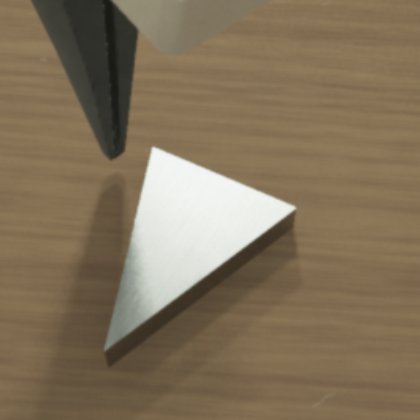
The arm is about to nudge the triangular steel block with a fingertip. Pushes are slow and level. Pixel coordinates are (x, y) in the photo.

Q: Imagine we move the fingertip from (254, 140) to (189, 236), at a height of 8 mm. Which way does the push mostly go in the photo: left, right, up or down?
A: down

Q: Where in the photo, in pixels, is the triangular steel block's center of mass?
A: (187, 239)

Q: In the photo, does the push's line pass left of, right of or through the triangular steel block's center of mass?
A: Through it

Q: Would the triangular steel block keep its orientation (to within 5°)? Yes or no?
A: Yes
